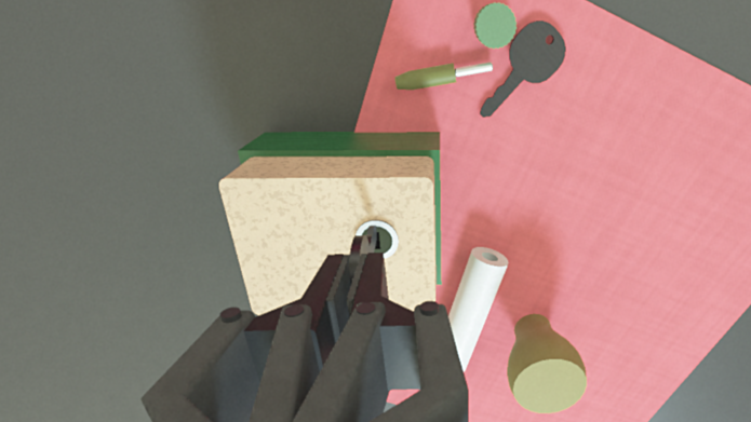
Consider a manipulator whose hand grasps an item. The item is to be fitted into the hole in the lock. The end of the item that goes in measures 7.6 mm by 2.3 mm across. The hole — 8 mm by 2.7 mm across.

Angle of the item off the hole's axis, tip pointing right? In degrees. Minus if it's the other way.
-1
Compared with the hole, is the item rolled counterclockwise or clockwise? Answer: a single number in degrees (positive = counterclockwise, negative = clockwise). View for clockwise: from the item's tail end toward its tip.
+1
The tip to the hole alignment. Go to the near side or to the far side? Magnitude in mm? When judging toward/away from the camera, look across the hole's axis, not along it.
6.5 mm to the far side
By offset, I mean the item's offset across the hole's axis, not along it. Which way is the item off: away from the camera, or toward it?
toward
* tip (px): x=373, y=227
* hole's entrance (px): x=376, y=240
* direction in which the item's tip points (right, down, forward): [-0.05, -0.51, 0.86]
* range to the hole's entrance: 19.3 cm
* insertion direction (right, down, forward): [-0.03, -0.51, 0.86]
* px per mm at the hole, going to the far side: 2.1
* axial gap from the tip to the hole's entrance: 2.8 mm
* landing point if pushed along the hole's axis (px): x=374, y=225
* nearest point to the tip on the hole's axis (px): x=376, y=243
